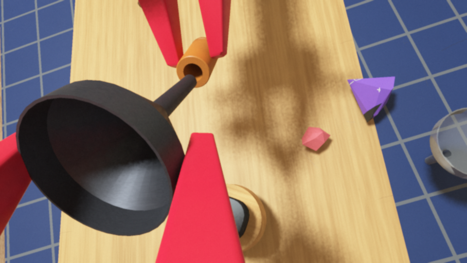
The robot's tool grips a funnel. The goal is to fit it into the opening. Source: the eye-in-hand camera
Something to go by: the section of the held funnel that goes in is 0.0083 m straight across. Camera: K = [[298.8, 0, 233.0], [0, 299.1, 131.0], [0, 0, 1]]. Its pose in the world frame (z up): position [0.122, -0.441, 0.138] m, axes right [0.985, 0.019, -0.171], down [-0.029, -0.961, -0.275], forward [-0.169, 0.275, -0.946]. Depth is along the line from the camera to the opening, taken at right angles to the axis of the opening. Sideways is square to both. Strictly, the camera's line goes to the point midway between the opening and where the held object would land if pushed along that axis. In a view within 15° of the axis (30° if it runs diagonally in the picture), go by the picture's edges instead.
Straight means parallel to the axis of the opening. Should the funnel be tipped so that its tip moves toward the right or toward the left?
Its tip should move toward the left.

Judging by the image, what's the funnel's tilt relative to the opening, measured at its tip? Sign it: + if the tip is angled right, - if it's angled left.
8°
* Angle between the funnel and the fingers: 15 degrees
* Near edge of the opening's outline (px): (197, 64)
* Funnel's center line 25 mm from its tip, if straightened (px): (175, 108)

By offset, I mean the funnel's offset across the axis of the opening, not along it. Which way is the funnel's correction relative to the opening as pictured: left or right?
Left

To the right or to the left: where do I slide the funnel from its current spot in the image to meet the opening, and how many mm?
To the left, 0.9 mm
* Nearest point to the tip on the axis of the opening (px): (190, 77)
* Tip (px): (190, 81)
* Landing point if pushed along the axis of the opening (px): (193, 76)

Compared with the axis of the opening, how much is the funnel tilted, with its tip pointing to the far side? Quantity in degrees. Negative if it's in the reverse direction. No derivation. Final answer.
+1
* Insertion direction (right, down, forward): [0.12, -0.57, 0.81]
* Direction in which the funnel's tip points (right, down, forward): [0.24, -0.49, 0.84]

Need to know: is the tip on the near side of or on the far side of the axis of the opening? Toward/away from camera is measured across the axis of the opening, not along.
Far side

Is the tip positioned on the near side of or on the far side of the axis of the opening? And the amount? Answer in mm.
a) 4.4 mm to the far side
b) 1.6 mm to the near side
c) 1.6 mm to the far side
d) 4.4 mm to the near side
c
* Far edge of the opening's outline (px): (188, 80)
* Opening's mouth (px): (192, 72)
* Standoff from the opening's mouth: 5.7 mm

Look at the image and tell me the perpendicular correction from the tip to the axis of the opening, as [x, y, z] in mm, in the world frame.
[0.3, 1.1, 1.4]

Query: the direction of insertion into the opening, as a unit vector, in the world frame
[0.00, 0.78, -0.63]
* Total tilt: 9 degrees
